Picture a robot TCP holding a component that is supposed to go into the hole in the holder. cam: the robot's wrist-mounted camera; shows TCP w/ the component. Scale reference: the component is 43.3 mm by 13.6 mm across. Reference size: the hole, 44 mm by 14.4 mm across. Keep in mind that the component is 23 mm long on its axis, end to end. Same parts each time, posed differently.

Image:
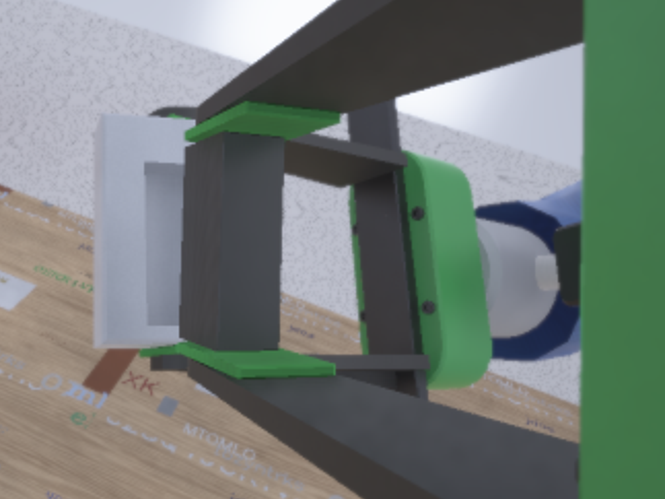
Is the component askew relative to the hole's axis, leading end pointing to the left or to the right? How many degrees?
Left, 5 degrees

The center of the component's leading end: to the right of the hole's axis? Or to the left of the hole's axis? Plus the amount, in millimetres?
Right, 3 mm

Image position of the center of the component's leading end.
(209, 242)

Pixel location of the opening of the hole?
(172, 241)

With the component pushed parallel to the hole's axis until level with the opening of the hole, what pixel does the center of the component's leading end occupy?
(183, 262)

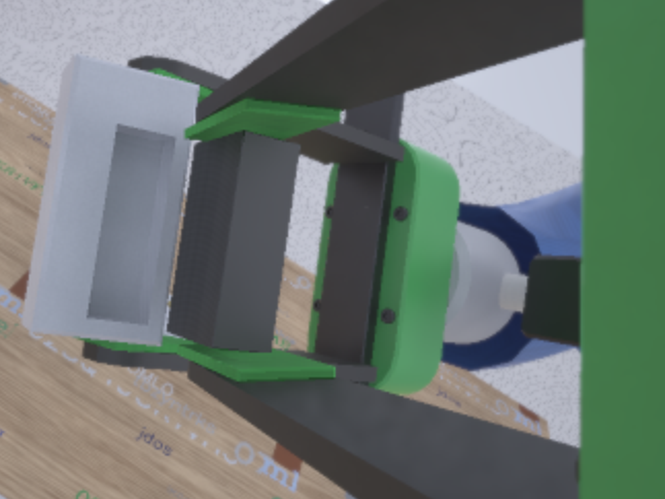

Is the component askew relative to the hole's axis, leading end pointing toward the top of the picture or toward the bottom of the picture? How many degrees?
Up, 1 degree

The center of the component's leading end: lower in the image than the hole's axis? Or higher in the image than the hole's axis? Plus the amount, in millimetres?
Lower, 4 mm

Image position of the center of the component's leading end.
(206, 241)

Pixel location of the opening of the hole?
(132, 225)

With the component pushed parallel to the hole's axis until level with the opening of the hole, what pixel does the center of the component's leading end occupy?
(201, 241)

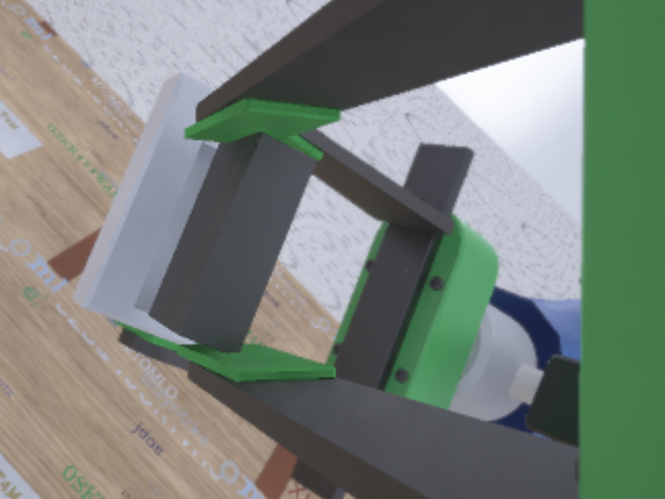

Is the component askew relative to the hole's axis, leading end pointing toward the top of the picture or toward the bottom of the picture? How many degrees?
0 degrees

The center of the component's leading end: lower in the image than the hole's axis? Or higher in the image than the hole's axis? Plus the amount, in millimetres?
0 mm

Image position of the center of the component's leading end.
(209, 238)

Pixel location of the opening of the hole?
(193, 235)

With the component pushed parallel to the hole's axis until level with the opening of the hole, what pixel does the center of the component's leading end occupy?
(193, 235)

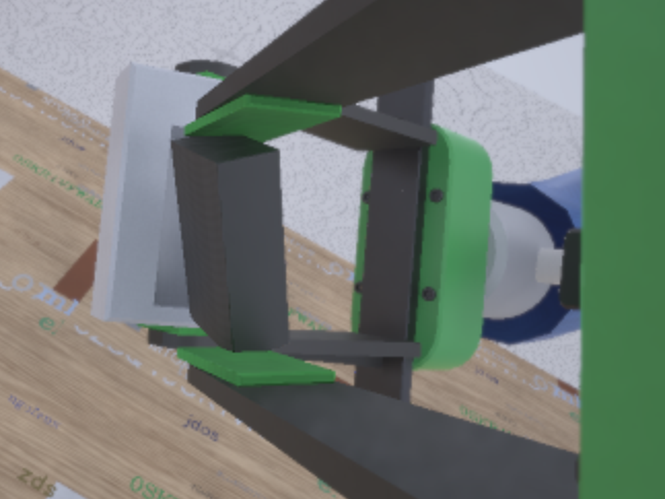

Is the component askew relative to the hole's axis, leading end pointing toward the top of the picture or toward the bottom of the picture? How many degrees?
Up, 19 degrees

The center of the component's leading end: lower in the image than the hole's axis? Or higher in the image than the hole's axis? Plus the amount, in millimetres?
Lower, 2 mm

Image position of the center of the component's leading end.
(207, 226)

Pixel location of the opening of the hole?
(190, 218)

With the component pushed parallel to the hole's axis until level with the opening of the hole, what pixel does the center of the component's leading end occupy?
(192, 227)

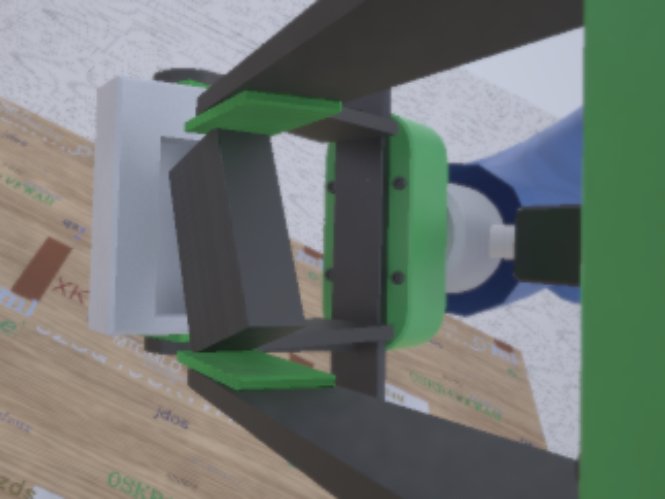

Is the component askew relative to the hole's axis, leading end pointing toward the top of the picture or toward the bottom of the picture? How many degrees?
Down, 20 degrees

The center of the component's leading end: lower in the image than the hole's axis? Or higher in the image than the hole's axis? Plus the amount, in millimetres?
Lower, 8 mm

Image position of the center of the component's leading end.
(205, 260)

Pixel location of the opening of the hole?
(184, 227)

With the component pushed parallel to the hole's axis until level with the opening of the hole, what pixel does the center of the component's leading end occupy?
(182, 259)

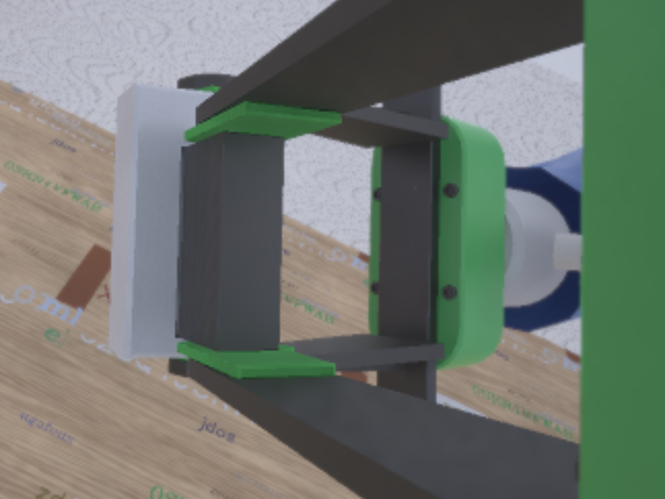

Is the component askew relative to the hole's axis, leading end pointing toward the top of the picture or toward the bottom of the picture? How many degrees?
0 degrees

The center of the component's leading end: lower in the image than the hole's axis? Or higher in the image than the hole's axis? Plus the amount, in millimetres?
0 mm

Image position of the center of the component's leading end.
(209, 242)

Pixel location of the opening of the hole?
(207, 243)

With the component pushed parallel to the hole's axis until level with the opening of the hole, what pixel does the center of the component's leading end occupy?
(207, 243)

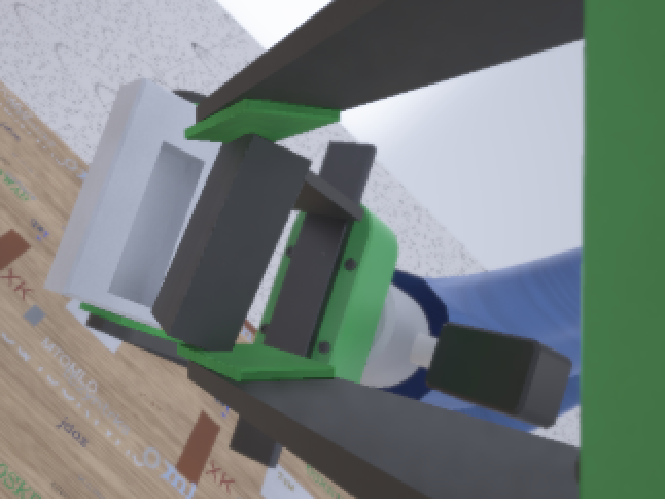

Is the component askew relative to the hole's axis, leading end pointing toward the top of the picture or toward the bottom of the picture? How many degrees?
Up, 4 degrees

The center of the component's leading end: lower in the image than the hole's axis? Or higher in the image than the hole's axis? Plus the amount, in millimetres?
Lower, 2 mm

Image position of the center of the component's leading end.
(213, 236)

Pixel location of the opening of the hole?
(158, 224)

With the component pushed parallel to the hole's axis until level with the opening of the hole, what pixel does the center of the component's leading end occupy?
(153, 231)

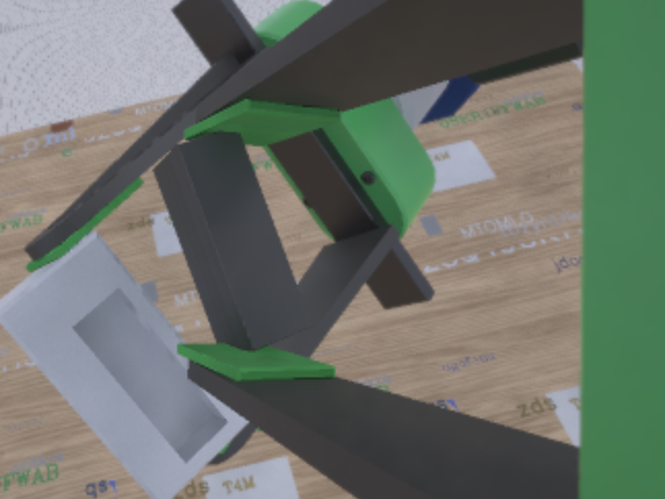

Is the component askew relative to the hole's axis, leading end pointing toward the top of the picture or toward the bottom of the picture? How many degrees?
Down, 4 degrees

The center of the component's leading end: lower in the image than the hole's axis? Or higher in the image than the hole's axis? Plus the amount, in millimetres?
Higher, 33 mm

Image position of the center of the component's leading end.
(211, 248)

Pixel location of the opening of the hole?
(153, 376)

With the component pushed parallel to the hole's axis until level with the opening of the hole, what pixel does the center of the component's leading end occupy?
(195, 248)
